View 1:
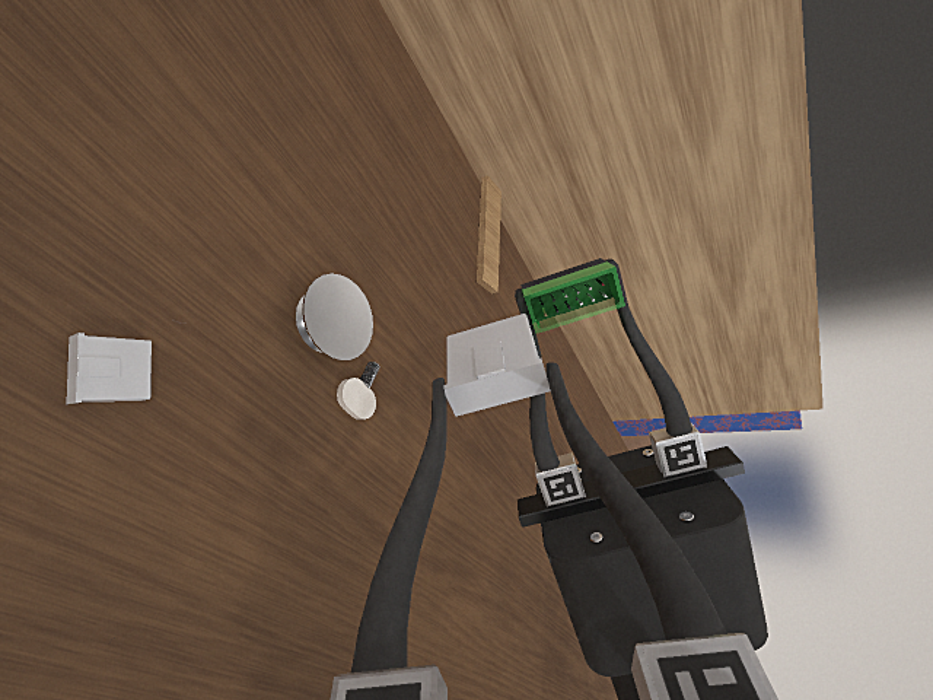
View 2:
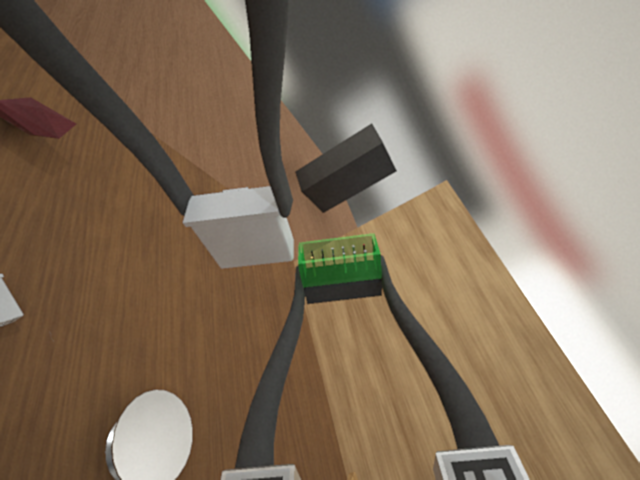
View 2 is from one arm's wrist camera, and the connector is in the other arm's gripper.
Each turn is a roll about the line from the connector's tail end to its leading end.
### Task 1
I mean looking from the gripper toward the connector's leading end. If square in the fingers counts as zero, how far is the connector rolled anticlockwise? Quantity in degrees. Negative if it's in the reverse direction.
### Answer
10
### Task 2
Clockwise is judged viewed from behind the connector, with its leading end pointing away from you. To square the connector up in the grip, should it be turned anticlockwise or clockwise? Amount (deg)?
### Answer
10° clockwise
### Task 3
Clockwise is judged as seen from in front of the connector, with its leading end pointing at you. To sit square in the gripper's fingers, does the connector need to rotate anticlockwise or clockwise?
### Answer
anticlockwise
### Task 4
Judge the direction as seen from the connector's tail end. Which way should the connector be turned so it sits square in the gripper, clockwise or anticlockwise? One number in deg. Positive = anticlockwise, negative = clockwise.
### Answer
-10
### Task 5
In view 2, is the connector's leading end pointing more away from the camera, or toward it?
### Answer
away
